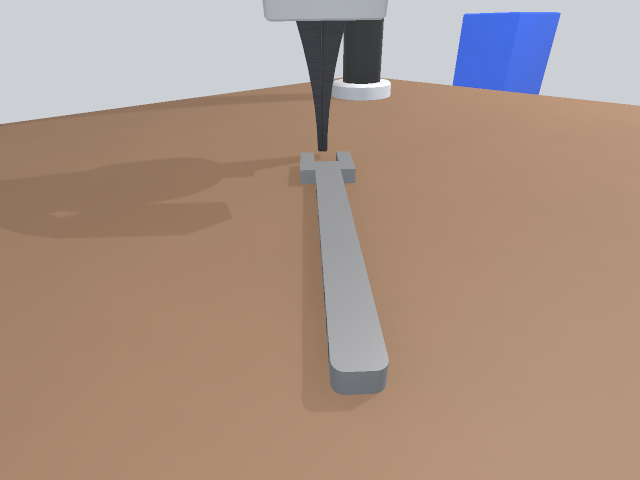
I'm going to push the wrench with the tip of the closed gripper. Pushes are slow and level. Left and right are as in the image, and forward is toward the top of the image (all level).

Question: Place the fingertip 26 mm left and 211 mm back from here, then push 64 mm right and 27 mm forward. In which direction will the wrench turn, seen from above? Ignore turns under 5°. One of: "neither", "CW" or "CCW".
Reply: CCW
